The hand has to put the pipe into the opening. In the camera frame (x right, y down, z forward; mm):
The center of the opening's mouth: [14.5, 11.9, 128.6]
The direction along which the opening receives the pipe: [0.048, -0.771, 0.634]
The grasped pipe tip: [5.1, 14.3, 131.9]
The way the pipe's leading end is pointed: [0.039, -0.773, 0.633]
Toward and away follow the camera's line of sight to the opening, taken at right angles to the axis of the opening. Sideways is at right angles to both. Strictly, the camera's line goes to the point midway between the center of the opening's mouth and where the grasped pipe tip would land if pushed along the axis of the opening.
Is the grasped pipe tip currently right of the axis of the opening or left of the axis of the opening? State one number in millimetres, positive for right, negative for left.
-9.6
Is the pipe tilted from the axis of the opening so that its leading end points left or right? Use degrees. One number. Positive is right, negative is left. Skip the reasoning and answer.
-0.5
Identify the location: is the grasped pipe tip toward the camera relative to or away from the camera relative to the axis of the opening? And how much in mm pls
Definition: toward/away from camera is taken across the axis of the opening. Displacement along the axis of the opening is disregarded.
away, 3.4 mm
